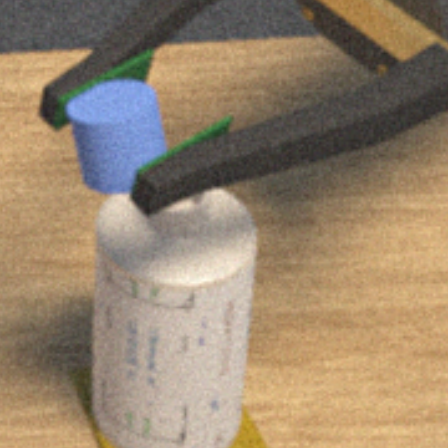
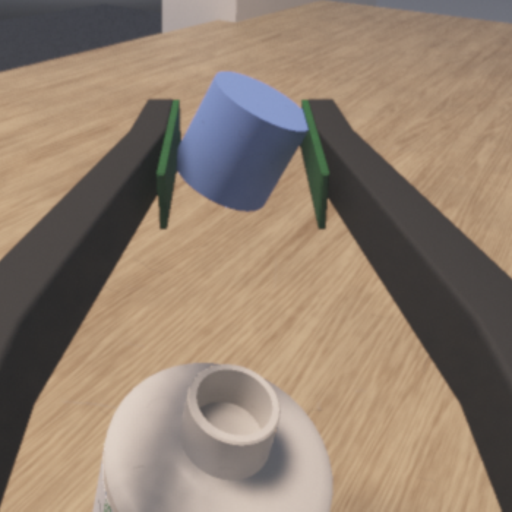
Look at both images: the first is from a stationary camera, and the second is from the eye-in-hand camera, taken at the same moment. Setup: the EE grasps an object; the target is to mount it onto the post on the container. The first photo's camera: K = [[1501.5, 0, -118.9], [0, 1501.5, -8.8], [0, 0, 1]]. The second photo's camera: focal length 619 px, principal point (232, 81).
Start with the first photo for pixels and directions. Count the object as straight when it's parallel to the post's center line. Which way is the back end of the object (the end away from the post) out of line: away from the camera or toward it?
Away from the camera

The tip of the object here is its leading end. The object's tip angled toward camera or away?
toward

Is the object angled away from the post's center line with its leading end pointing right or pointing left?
right

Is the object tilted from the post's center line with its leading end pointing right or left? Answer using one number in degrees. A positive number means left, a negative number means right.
-12

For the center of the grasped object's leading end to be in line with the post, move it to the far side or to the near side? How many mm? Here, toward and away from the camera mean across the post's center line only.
far side, 33 mm

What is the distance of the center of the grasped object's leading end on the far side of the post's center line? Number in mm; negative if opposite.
-33
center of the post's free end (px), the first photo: (177, 191)
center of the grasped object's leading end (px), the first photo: (125, 172)
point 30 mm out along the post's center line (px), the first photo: (181, 120)
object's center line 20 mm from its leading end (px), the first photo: (113, 114)
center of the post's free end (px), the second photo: (234, 400)
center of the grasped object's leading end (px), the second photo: (219, 178)
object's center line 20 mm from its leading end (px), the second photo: (255, 114)
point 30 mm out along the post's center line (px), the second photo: (263, 293)
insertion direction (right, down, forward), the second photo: [-0.20, 0.92, 0.34]
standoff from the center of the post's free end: 35 mm
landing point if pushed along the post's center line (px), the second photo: (195, 288)
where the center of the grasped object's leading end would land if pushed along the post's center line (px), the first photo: (123, 257)

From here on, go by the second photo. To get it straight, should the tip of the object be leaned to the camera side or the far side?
Lean it 3° to the far side.
